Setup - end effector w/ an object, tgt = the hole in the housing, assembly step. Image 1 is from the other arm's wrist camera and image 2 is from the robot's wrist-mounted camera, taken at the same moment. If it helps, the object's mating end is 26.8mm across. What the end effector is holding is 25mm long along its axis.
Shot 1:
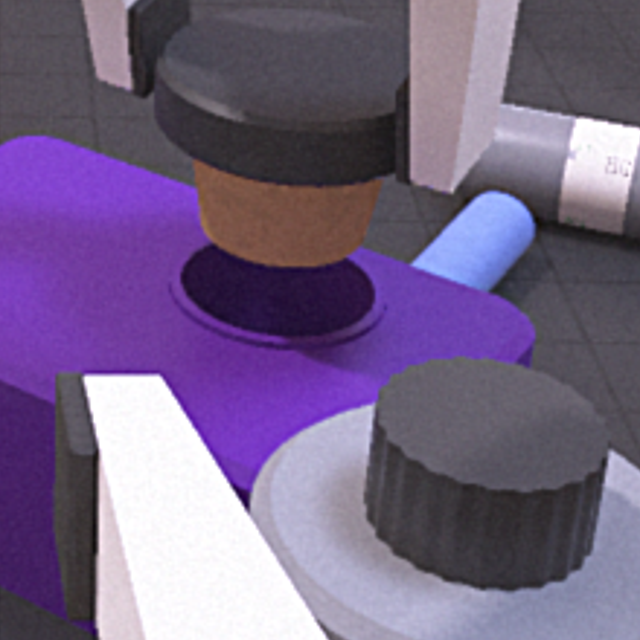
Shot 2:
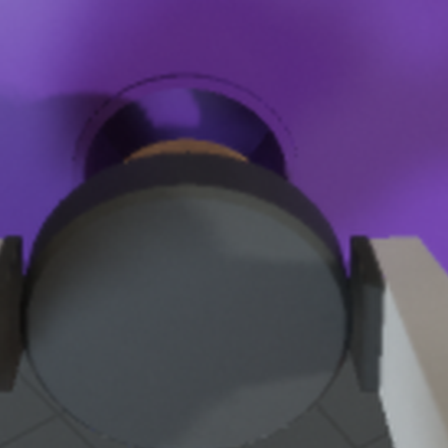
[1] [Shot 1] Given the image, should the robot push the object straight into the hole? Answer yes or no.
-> Yes. It's lined up and straight, so guide it straight in.
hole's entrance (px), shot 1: (277, 284)
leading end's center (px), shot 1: (282, 224)
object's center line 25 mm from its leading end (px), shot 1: (297, 63)
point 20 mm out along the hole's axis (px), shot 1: (288, 159)
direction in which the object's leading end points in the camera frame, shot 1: [-0.01, 0.92, 0.40]
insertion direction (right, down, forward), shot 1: [-0.01, 0.92, 0.40]
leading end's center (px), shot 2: (186, 217)
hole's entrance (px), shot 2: (185, 179)
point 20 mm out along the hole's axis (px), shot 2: (185, 261)
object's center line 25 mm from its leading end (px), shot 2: (186, 333)
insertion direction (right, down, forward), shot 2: [0.00, -0.37, 0.93]
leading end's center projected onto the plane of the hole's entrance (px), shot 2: (186, 180)
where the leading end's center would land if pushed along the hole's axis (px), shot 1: (276, 283)

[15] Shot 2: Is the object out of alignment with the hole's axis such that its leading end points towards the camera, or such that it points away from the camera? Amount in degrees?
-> 0°
